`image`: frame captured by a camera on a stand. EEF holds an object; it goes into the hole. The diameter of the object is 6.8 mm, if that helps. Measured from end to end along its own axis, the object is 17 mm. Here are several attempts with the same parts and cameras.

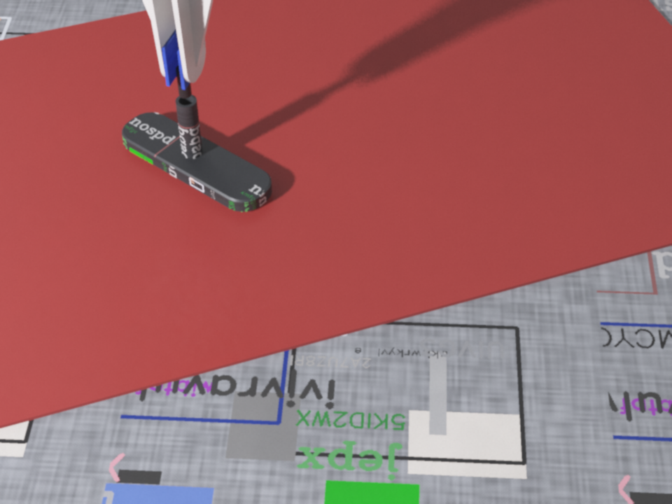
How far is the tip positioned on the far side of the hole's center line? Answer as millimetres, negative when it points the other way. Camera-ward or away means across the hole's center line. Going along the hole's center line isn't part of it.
0.0
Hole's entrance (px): [186, 100]

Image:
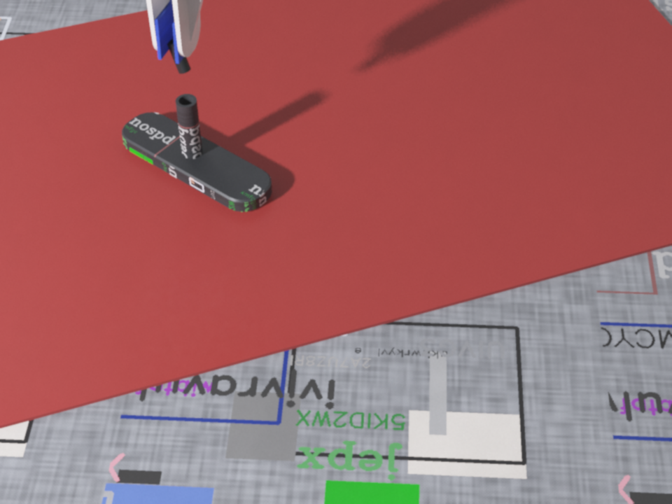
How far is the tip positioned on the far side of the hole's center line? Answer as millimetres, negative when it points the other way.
+3.4
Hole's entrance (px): [186, 100]

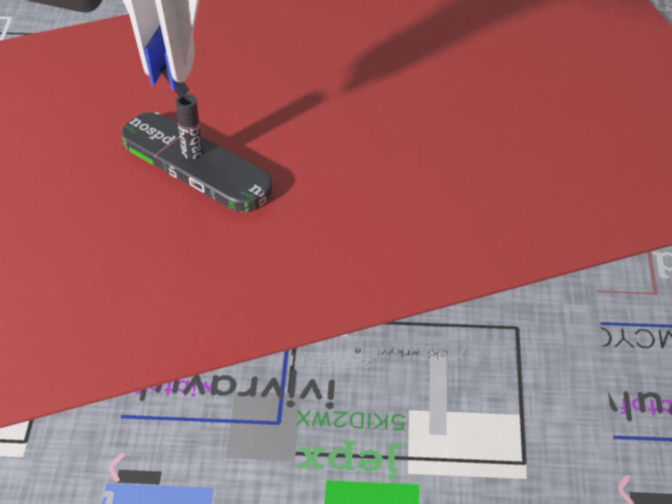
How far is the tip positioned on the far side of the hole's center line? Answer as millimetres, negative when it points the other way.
-7.7
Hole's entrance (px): [186, 100]

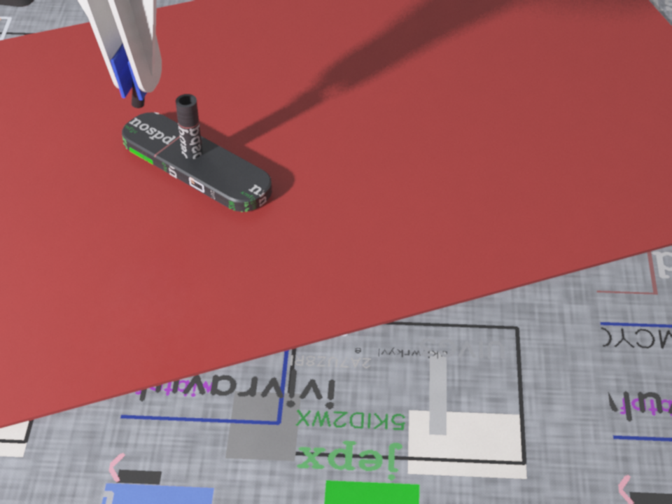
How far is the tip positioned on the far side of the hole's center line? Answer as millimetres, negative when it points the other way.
-8.4
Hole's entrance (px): [186, 100]

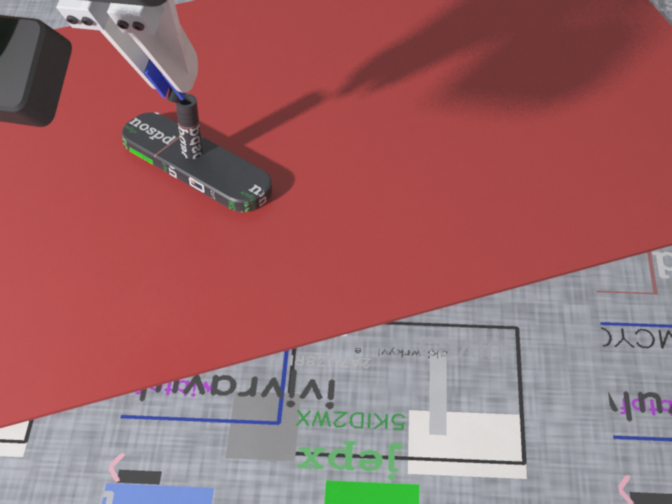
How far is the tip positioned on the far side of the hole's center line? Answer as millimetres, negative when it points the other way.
-11.2
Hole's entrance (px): [186, 100]

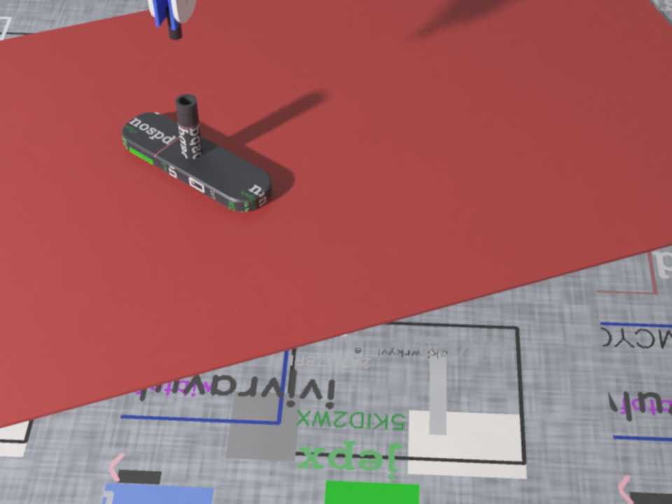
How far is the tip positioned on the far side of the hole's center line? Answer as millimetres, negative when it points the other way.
+4.2
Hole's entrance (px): [186, 100]
